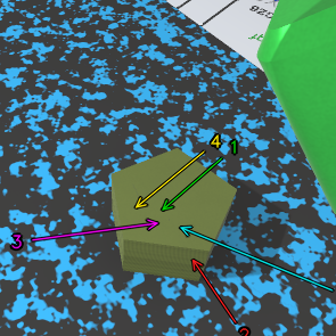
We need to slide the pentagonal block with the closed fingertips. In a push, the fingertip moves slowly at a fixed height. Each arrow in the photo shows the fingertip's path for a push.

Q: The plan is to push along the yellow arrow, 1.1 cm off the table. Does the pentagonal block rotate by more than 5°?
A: Yes.
